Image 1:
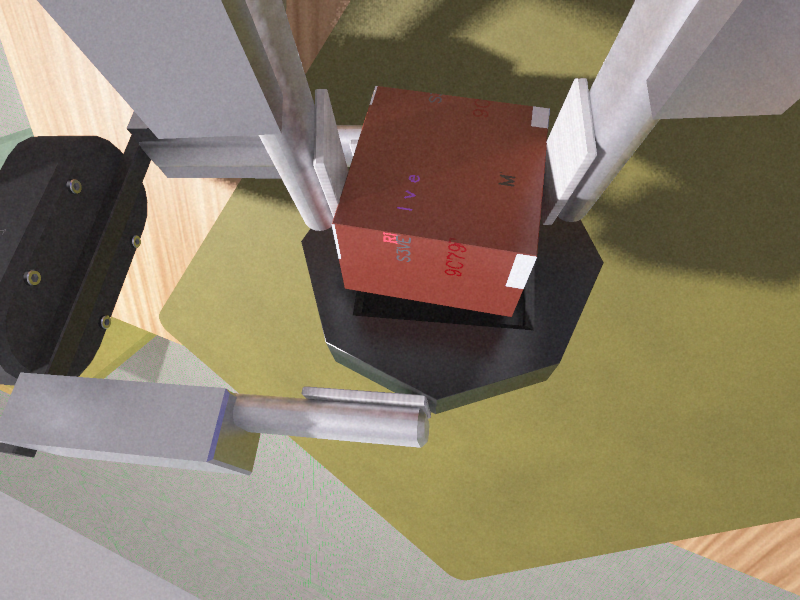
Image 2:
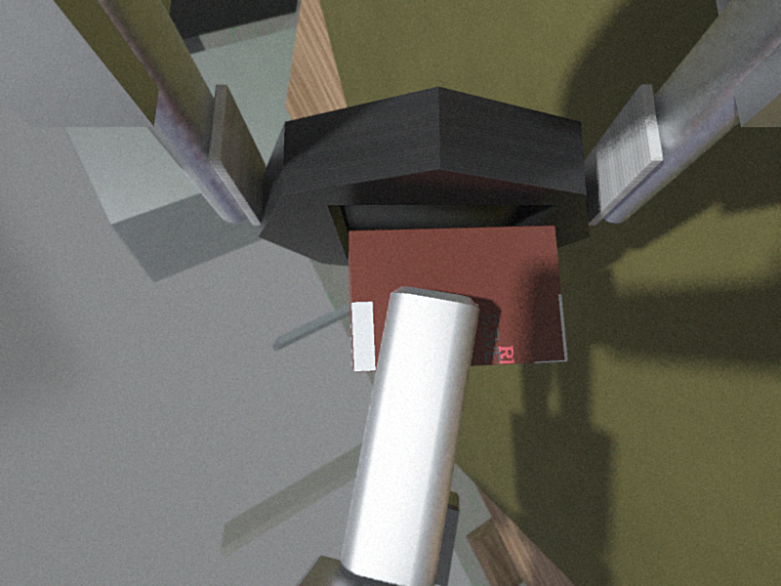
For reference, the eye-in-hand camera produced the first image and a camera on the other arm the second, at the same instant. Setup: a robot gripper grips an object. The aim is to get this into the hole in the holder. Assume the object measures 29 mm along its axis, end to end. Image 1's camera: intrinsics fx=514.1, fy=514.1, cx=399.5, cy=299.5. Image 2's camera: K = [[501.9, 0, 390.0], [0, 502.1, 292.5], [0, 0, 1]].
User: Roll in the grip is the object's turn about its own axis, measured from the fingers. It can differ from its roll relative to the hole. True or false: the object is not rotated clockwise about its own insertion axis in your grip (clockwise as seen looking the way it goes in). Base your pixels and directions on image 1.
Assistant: False

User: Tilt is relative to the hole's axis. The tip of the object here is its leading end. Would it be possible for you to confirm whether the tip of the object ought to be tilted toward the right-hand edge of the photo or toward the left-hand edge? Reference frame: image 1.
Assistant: It ought to be tilted toward the right-hand edge.

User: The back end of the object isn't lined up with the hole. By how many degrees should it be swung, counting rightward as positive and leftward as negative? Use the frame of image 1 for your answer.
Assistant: -2°

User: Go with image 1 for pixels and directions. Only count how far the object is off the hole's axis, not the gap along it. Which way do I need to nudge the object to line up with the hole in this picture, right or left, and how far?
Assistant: Right, 2.5 mm

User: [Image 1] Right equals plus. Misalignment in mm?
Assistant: -2.5 mm

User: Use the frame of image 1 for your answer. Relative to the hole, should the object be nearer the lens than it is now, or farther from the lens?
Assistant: Nearer

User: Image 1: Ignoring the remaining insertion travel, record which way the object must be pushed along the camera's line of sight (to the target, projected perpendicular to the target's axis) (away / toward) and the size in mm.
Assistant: Toward, 0.6 mm

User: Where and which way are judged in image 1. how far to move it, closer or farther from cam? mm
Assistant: closer, 0.6 mm

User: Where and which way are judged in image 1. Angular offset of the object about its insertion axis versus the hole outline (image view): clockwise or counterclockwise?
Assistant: clockwise

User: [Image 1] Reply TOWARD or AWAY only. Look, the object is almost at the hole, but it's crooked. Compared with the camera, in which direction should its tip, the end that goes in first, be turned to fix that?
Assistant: AWAY

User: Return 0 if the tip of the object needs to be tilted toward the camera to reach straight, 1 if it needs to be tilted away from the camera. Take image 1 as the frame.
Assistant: 1
